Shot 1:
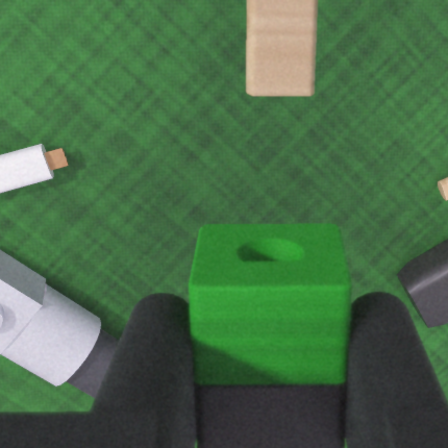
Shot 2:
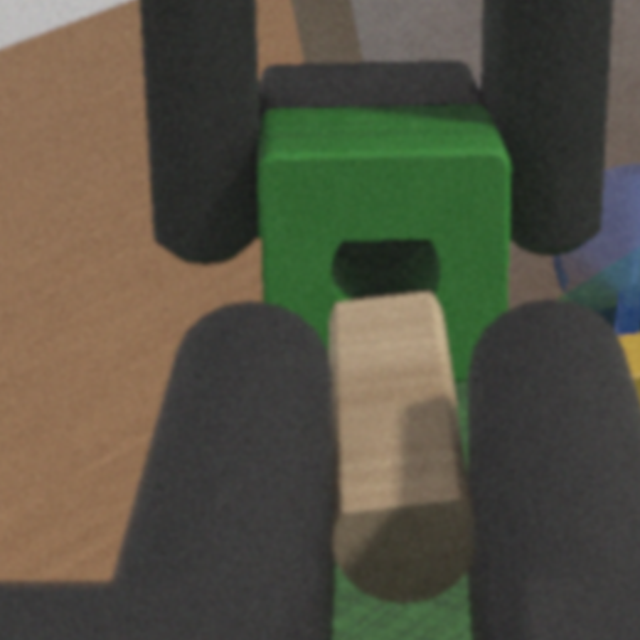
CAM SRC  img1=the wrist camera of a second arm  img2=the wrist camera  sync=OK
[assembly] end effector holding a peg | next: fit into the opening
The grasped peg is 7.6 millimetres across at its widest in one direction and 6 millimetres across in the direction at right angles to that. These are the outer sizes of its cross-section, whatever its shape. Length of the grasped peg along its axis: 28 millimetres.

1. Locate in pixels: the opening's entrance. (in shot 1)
(270, 252)
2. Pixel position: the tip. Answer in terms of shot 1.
(280, 91)
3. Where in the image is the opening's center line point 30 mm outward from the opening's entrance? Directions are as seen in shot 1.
(269, 10)
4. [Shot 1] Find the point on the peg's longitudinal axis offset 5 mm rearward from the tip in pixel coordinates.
(281, 46)
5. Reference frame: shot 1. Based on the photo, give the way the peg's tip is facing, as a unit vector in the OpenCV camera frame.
[-0.03, 0.92, 0.39]
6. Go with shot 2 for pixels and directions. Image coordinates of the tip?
(386, 327)
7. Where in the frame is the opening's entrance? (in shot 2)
(385, 271)
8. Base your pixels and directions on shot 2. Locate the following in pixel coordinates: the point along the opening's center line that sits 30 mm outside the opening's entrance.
(413, 433)
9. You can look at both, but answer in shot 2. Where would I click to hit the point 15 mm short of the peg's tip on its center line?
(395, 428)
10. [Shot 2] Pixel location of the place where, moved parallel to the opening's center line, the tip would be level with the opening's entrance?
(370, 224)
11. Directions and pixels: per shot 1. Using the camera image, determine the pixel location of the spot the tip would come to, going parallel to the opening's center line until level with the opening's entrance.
(279, 265)
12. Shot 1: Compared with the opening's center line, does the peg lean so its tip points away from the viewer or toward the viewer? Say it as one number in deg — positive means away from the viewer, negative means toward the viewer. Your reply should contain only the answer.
-2
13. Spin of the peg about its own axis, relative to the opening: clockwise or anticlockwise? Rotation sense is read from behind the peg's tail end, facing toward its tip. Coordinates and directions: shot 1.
anticlockwise
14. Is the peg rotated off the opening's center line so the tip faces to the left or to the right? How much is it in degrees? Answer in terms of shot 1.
left, 1°
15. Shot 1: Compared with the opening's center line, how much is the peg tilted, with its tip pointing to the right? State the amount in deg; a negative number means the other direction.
-1
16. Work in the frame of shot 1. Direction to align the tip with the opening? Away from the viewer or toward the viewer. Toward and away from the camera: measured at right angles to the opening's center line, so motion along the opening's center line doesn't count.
away
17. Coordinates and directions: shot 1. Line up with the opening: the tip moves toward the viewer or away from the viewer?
away
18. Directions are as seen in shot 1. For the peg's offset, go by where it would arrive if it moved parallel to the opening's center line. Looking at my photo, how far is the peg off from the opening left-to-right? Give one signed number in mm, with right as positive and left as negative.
+1.2 mm
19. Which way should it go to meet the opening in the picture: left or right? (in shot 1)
Left
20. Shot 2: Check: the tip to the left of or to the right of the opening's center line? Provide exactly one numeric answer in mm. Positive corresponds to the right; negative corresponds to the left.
-0.6
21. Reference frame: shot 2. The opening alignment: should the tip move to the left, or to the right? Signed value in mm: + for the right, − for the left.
0.6
